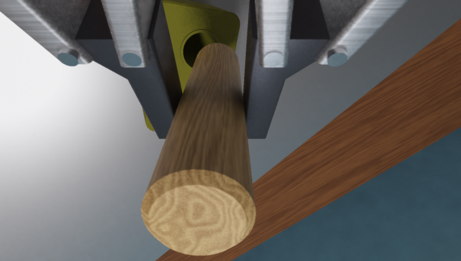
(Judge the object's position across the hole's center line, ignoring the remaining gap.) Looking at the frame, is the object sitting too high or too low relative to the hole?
Too high
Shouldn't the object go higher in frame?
No
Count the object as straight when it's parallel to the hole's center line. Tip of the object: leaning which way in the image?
Right
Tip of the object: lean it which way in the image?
Left
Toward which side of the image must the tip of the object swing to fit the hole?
Left
